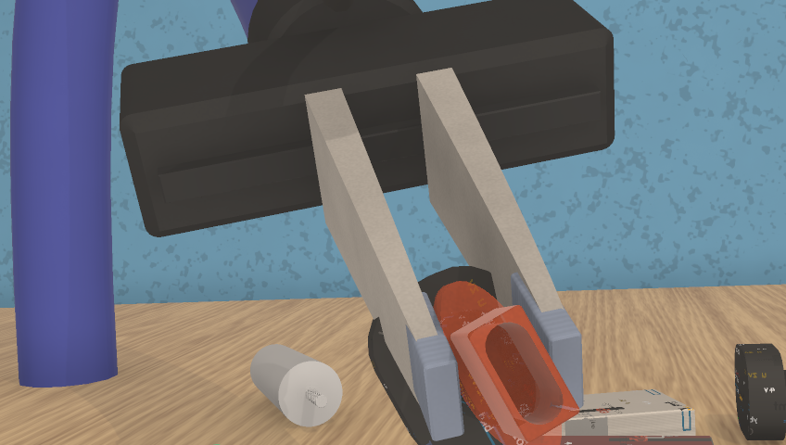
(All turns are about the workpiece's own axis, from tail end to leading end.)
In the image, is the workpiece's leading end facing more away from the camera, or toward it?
toward
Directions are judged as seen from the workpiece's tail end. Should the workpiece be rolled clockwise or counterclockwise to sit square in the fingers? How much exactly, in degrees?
counterclockwise, 17°
